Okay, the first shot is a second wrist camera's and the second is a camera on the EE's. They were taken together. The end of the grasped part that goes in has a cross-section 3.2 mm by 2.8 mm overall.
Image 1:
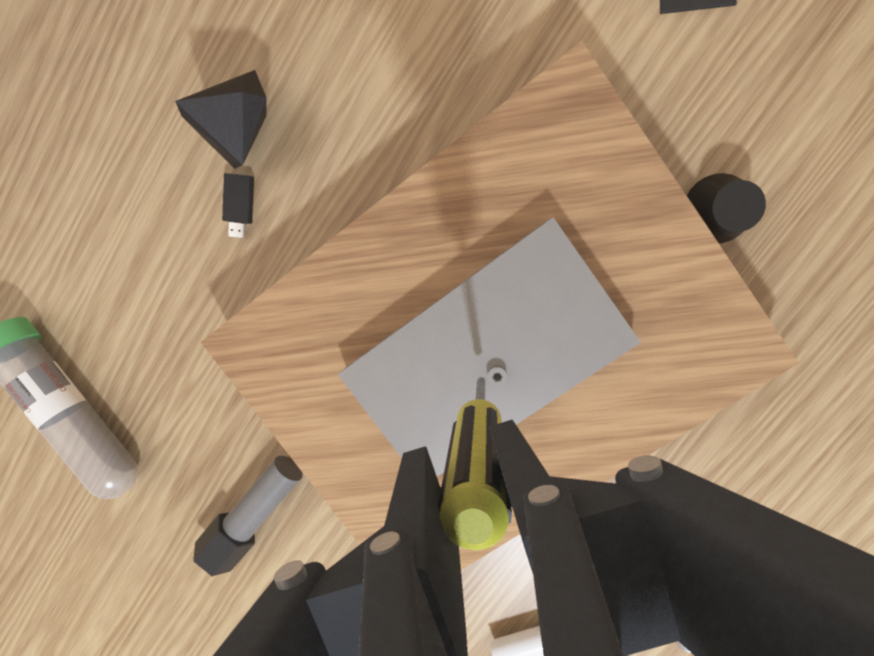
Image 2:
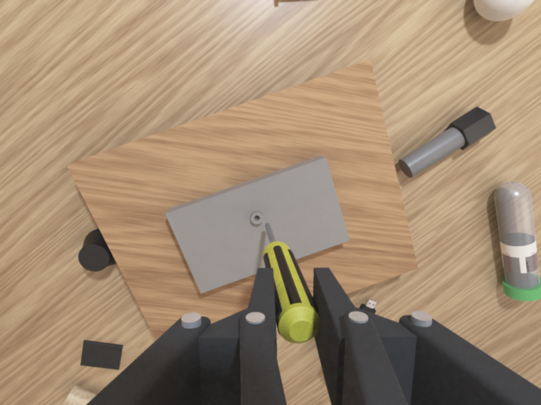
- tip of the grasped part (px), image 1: (481, 380)
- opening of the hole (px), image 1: (497, 377)
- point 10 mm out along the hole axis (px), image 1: (497, 383)
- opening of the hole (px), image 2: (257, 218)
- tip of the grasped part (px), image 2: (267, 225)
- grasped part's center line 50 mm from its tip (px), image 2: (278, 258)
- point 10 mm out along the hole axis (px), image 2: (258, 223)
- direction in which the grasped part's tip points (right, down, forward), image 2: [-0.11, -0.25, 0.96]
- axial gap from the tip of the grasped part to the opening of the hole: 7.2 mm
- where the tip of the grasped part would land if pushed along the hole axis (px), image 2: (266, 221)
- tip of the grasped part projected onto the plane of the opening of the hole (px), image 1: (481, 375)
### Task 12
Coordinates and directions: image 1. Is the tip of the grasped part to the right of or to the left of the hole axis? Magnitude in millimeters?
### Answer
left, 6.2 mm
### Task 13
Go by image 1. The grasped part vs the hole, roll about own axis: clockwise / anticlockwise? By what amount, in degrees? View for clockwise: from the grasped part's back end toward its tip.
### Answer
Hard to tell from this view: somewhere between 41° clockwise and 11° clockwise. I'd look again from closer, or from another side.
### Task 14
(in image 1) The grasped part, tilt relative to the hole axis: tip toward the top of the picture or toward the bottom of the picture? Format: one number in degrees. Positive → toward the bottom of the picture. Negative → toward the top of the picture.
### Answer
0
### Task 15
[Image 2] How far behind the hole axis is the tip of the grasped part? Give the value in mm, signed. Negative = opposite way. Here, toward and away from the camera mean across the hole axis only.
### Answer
3.7
